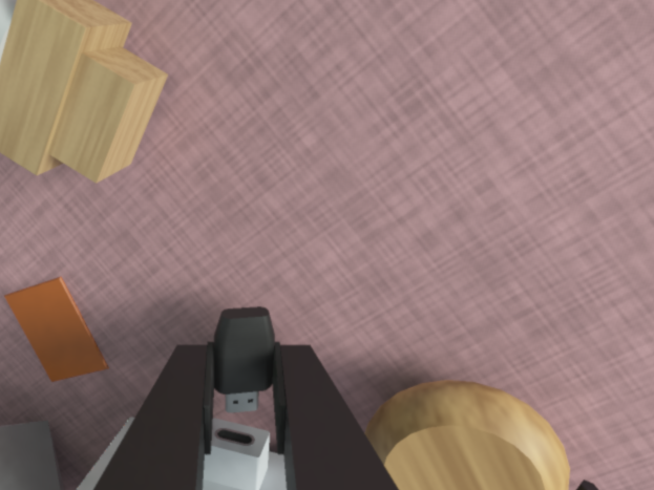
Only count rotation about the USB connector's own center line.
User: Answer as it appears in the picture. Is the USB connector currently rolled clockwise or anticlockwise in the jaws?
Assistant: Anticlockwise
